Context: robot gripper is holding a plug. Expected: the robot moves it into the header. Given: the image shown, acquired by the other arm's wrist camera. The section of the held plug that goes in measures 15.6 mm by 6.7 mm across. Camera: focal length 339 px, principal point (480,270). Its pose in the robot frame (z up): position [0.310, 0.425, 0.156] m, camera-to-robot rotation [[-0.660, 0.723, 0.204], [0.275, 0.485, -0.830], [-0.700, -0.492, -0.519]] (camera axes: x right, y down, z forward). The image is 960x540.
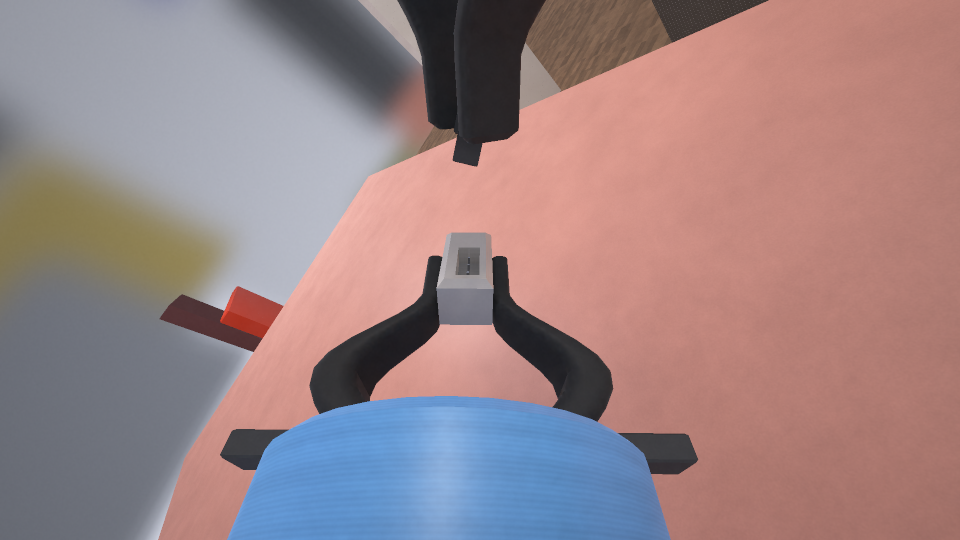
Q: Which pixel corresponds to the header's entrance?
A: (468,260)
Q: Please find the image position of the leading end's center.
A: (465,163)
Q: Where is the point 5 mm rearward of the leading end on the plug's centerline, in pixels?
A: (469,145)
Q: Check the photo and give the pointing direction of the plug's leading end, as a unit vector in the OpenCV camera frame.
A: [-0.23, 0.93, 0.31]
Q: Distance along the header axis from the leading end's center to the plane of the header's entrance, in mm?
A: 27.8 mm
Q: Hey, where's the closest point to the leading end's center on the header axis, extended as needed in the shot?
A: (466,171)
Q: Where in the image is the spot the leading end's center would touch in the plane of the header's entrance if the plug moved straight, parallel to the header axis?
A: (467,248)
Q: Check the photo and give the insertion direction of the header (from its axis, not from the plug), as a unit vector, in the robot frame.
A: [0.72, -0.06, -0.69]
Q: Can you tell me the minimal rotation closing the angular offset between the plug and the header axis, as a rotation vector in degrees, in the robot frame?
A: [-7, 17, -9]
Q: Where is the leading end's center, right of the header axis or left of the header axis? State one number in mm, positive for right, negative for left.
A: -0.3
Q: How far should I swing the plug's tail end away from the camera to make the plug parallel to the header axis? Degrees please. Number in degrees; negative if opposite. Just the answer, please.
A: -15
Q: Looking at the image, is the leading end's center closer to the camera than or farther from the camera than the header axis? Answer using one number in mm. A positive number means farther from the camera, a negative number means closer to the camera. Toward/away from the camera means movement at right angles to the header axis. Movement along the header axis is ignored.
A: 7.1
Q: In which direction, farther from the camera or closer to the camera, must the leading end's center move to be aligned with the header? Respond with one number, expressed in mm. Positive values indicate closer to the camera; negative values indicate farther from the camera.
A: 7.1
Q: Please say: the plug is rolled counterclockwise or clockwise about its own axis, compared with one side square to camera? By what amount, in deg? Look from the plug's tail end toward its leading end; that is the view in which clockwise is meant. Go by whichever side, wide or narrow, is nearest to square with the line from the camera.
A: Clockwise, 1°
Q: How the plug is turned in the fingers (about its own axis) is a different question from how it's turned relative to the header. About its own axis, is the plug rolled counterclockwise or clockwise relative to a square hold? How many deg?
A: Clockwise, 29°
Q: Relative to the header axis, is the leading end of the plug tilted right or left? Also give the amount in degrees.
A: Left, 13°
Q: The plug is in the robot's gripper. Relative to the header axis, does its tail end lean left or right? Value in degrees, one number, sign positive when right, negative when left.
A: 13
